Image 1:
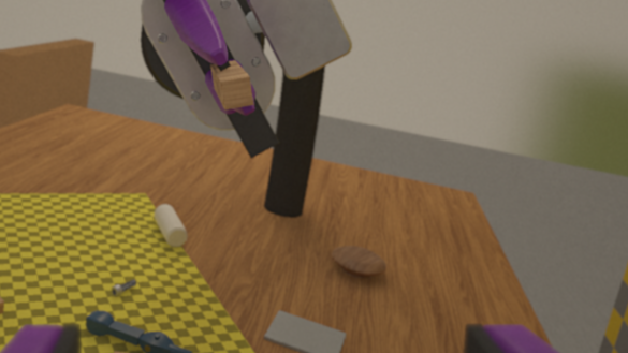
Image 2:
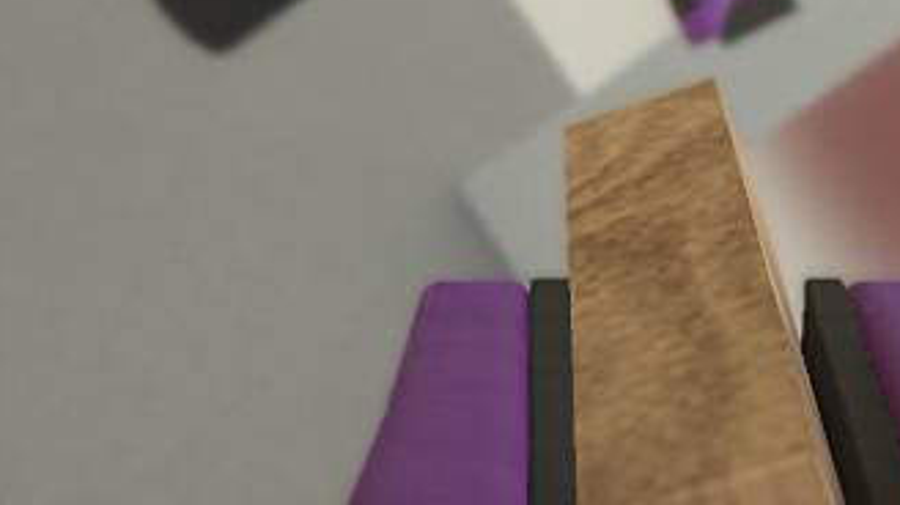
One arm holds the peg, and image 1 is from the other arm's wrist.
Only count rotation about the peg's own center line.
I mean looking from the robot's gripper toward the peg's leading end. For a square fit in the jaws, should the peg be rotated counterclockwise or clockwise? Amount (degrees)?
20 deg clockwise
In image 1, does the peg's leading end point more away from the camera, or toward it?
toward
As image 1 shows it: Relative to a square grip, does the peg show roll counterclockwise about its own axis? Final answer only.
no
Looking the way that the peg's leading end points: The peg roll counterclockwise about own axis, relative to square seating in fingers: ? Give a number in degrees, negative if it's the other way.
20
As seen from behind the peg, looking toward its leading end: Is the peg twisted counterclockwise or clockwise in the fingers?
counterclockwise
